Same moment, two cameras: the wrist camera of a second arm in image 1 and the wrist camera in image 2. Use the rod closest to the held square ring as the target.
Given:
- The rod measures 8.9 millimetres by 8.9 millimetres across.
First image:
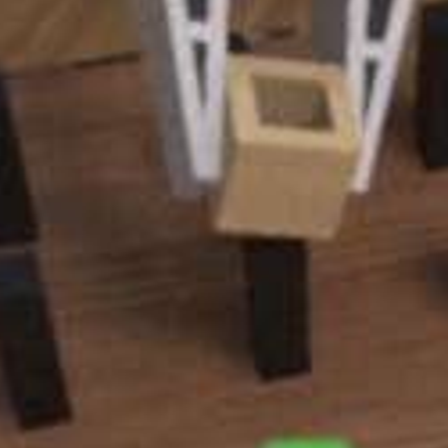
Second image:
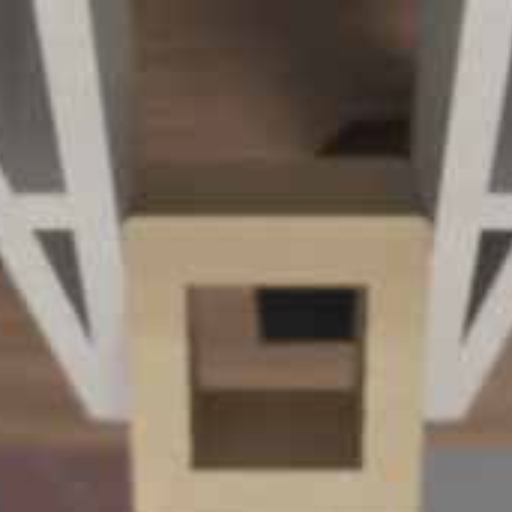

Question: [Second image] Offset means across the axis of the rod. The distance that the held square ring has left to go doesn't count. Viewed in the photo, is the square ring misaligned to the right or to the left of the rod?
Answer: Left

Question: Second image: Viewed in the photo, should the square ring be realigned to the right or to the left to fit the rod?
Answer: Right

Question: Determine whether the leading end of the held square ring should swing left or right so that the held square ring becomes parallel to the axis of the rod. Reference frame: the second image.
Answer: right

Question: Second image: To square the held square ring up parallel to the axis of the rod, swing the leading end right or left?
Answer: right

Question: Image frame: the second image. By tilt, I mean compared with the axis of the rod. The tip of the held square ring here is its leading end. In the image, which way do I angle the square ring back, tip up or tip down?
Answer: Tip up

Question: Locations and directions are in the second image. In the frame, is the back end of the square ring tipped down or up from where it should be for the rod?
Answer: up

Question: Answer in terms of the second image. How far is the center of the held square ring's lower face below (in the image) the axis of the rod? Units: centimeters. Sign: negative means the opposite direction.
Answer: -0.03

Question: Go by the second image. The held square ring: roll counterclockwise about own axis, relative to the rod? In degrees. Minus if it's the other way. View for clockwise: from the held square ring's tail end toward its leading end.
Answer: -5

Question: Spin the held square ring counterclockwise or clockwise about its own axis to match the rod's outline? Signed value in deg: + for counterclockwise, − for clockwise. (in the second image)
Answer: 5
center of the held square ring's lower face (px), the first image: (266, 192)
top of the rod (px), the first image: (272, 227)
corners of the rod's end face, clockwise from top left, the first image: (239, 211), (294, 201), (307, 242), (250, 253)
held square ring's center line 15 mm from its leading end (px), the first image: (288, 117)
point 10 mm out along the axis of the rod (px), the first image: (270, 182)
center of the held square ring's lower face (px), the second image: (276, 305)
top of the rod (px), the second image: (311, 280)
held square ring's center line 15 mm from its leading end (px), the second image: (276, 367)
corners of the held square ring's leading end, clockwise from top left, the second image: (139, 157), (414, 157), (401, 440), (151, 440)
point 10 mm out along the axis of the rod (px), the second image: (276, 319)
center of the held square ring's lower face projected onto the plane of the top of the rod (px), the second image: (303, 275)
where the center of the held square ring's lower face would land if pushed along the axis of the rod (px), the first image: (268, 226)
